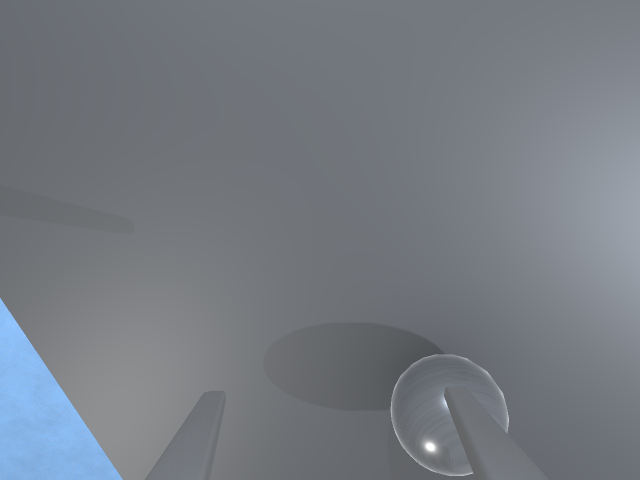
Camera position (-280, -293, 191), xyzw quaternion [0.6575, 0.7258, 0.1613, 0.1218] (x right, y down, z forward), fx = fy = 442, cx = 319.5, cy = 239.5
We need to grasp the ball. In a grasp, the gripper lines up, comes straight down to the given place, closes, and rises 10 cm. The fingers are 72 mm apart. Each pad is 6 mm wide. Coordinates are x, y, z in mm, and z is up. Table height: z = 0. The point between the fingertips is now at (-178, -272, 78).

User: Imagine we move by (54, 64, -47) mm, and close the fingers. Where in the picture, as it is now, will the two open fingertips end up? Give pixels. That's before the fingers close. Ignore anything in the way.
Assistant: (373, 421) and (520, 418)

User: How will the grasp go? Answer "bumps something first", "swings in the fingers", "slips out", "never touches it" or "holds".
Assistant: holds

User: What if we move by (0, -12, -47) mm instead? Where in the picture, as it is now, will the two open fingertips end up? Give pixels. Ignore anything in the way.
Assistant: (213, 314) and (384, 312)

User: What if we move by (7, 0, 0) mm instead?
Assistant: (225, 413) and (439, 408)

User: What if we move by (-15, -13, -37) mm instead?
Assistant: (209, 295) and (393, 293)

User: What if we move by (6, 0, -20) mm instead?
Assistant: (233, 369) and (425, 366)

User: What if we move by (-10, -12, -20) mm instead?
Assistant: (201, 333) and (402, 330)

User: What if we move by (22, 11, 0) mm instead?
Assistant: (256, 446) and (461, 441)
